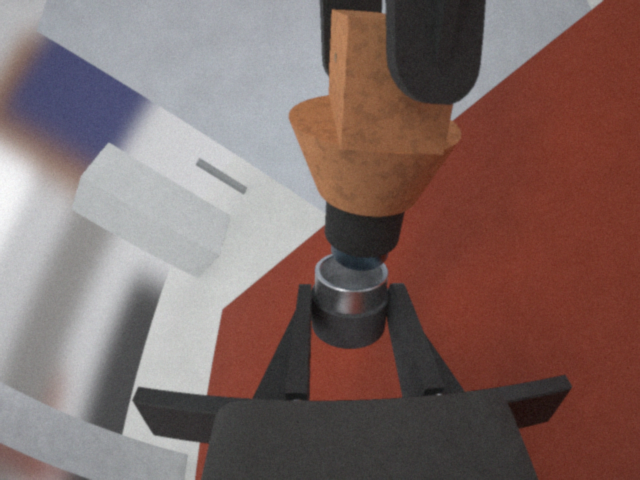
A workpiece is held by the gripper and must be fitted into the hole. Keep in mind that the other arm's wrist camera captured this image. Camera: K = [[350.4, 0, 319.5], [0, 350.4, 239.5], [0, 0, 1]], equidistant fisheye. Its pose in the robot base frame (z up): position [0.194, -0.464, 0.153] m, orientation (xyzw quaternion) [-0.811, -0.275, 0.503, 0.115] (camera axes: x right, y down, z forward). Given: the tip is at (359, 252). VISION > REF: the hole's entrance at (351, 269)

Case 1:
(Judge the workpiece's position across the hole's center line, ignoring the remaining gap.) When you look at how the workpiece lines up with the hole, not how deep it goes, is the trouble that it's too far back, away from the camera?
Yes

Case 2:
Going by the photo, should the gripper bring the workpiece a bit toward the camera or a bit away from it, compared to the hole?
A bit toward the camera, 4.9 mm.

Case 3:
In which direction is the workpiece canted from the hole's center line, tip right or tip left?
Left

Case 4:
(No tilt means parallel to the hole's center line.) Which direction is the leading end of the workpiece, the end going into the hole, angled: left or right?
left

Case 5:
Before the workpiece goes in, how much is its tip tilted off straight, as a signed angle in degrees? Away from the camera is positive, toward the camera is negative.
+11°

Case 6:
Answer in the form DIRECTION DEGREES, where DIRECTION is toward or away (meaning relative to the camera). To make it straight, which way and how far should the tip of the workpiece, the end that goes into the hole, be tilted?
toward 11

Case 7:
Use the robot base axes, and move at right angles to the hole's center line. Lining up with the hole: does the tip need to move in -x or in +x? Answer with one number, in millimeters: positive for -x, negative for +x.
-3.2

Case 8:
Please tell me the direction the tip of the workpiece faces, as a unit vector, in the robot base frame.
[-0.31, -0.71, -0.63]

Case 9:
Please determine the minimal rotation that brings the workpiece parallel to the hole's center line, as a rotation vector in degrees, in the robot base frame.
[-2, -7, 9]

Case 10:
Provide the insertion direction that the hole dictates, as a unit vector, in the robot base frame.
[-0.12, -0.77, -0.63]

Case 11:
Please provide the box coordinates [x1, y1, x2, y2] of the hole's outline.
[321, 253, 382, 287]

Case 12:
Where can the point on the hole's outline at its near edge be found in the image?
(350, 287)

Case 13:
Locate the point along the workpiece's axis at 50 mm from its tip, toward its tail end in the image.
(374, 125)

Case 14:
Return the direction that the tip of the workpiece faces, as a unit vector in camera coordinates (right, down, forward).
[-0.03, 0.77, 0.63]

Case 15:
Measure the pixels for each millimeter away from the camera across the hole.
1.4

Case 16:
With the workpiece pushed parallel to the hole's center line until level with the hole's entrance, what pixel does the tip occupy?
(358, 262)

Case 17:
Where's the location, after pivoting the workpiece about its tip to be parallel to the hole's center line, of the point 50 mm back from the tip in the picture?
(365, 117)
